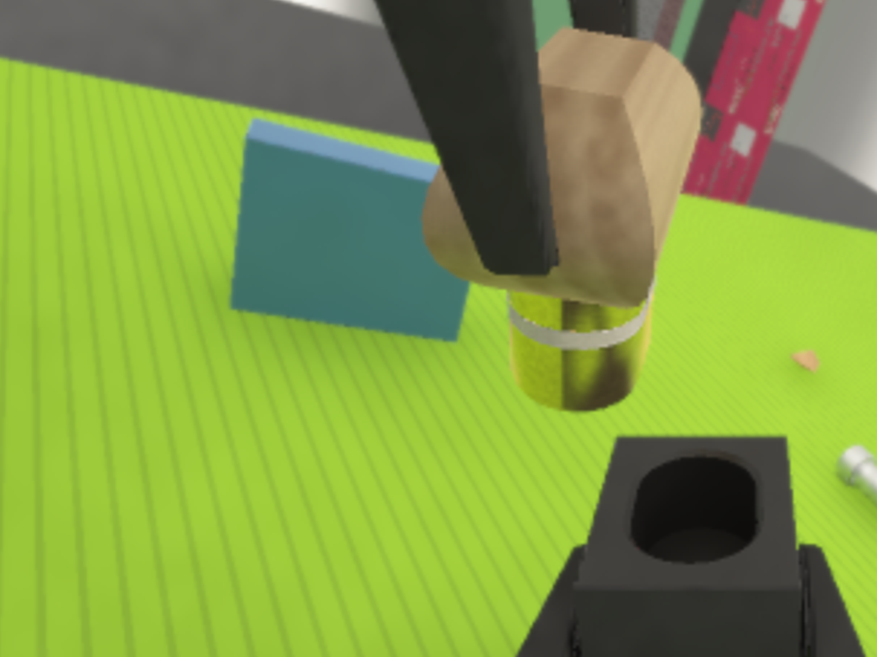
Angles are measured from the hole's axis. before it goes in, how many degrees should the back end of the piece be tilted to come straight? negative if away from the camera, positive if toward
-12°

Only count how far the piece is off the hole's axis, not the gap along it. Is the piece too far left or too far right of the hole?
left

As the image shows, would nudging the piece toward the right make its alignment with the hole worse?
No

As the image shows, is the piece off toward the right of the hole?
No

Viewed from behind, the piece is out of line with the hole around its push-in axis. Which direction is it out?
Clockwise

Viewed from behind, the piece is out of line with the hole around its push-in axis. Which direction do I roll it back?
Counterclockwise

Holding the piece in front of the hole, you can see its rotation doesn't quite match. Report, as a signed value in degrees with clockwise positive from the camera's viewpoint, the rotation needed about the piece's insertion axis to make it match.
-3 degrees

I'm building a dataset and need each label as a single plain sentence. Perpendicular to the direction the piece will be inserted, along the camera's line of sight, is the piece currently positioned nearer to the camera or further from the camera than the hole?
It is positioned further from the camera.

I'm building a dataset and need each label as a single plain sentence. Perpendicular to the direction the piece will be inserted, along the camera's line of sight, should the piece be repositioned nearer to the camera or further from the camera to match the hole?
It should be repositioned nearer to the camera.

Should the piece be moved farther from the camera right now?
No

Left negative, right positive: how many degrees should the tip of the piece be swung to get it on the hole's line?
7°

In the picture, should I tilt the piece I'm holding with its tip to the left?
No
